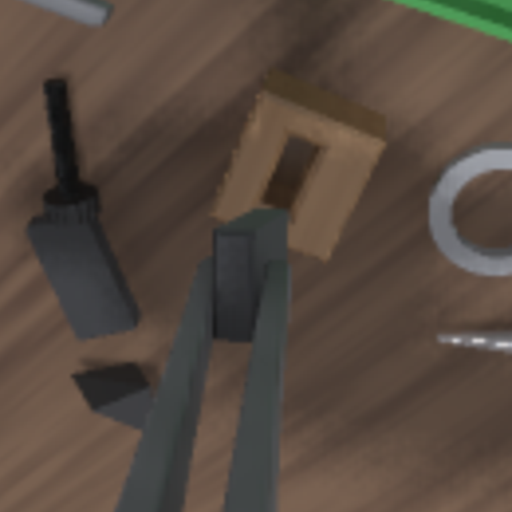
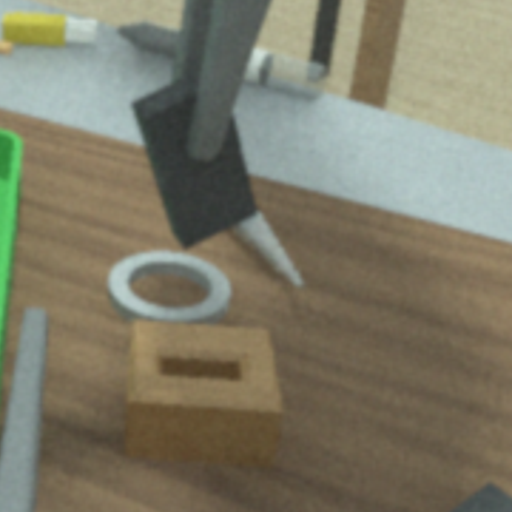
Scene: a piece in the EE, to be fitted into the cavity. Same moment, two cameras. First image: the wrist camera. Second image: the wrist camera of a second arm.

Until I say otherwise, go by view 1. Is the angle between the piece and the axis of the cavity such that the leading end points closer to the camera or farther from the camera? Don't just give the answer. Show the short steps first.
Leading end at (271, 254)
30 mm back along its center line: (240, 280)
If it were straight, that would be at (252, 343)
The difference has a component of 52.1 px closer to the camera
At about 5.05 px/mm, that's 52.1 / 5.05 = 10.3 mm
Its back end leans asin(10.3 / 30) = 20° that way, so its leading end points farther from the camera
=> farther
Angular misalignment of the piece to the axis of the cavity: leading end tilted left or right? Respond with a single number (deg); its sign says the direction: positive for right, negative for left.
+8
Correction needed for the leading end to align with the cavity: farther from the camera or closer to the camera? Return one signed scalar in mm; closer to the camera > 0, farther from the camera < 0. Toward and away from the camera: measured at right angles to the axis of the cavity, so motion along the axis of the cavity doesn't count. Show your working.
View 1: leading end at (271, 254), cavity at (289, 177)
View 2: leading end at (215, 226), cavity at (202, 363)
Let g be the gap along the axis, d the offset away from view 1's camera, and s the offset to the right in view 1
s ≈ -0.3 mm
In view 1 it looks 15.2 mm out along the axis: 0.43 g + 0.9 d = 15.2
In view 2 it looks 28.9 mm out along the axis: 0.79 g + 0.18 d + 0.58 s = 28.9
Solving: g = 37.0 mm, d = -0.8 mm
=> -0.8
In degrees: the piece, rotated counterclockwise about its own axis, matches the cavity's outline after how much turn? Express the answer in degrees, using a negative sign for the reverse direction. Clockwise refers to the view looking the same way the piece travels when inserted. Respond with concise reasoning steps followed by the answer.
Across its leading end, its midline runs from (270, 296) to (272, 212)
Matched to the cavity, that would run from (254, 291) to (288, 217)
So it's rolled about 23° counterclockwise
=> -23
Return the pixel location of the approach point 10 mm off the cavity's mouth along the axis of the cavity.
(285, 197)
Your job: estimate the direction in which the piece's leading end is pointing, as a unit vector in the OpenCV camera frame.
[0.05, 0.03, 1.00]
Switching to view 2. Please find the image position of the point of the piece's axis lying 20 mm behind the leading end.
(195, 154)
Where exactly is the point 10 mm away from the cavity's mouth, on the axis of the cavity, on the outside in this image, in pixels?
(206, 328)
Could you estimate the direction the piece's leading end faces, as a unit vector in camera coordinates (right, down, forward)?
[0.26, 0.78, 0.57]
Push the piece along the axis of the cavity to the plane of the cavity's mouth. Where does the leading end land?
(198, 364)
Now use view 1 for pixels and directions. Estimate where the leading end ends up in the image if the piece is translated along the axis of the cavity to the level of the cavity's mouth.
(288, 174)
